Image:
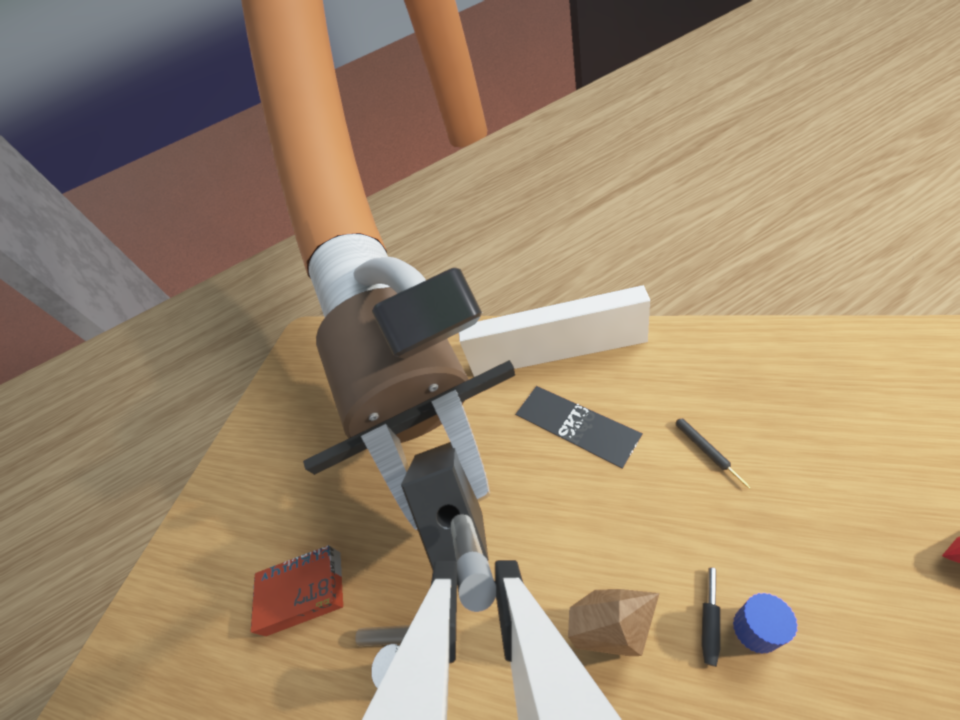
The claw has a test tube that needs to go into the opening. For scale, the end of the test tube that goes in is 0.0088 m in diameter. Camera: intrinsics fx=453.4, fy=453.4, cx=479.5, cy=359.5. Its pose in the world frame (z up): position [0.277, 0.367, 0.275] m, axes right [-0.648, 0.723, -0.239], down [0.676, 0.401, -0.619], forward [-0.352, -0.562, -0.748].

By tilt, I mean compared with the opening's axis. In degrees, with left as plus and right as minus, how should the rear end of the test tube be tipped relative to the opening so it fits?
+4.6°

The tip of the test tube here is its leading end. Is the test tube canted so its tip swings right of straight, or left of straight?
Left

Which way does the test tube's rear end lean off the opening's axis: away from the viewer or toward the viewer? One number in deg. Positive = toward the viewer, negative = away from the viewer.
1.8

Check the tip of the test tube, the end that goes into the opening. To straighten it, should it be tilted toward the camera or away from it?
Toward the camera

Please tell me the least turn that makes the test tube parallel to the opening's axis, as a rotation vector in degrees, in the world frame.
[2, 3, -3]

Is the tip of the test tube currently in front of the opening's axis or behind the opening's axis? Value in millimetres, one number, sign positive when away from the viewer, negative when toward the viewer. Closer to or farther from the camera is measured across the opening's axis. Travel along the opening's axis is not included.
-1

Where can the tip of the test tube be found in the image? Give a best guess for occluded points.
x=461, y=524

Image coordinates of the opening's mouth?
x=448, y=516

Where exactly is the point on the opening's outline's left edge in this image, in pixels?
x=436, y=516

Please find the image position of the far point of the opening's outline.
x=447, y=528

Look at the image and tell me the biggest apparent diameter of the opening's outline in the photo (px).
23

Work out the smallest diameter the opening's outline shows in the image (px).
23

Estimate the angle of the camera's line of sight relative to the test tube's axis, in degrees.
19.3

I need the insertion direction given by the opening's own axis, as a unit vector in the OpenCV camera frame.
[-0.04, -0.01, 1.00]

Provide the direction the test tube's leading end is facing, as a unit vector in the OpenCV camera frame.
[-0.12, 0.02, 0.99]

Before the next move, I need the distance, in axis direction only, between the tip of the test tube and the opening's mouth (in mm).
10

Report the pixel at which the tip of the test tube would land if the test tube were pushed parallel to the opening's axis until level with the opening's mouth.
x=461, y=515

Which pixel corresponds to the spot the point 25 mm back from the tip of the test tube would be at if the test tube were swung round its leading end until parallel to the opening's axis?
x=461, y=551
